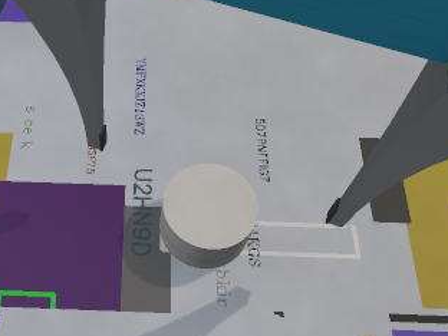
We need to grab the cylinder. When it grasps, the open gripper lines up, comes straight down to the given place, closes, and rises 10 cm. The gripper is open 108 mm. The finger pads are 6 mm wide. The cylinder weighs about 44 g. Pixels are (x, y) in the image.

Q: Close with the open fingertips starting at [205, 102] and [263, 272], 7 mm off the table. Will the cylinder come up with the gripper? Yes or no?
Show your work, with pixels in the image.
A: Way in: clear.
The fingers overlap it by 20 mm from their tips.
They only catch its edge, so the first finger pushes it aside.
Answer: No
